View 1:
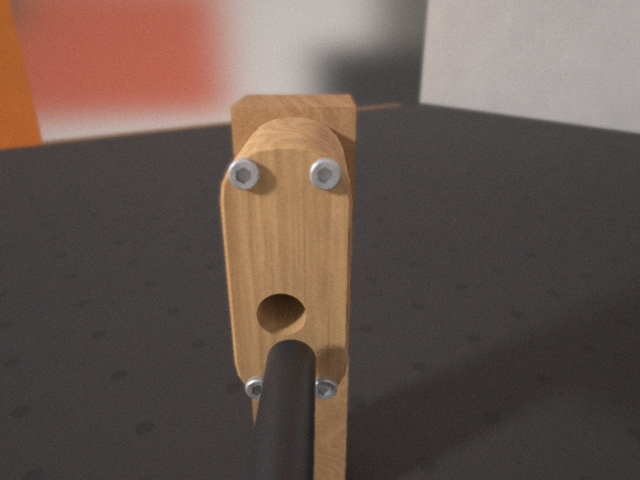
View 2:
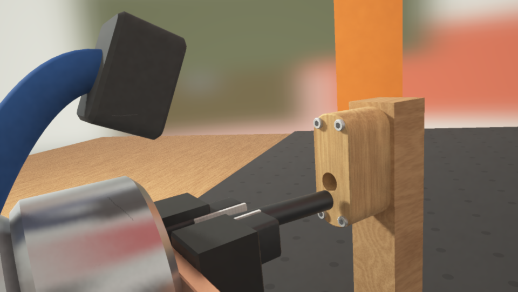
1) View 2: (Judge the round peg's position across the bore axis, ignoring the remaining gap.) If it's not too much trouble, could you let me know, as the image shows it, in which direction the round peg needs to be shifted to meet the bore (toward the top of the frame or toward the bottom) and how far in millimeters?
Toward the top of the frame, 8.5 mm
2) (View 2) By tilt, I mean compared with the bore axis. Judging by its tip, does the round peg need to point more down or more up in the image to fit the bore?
up
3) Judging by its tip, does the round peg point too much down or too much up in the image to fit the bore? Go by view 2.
down
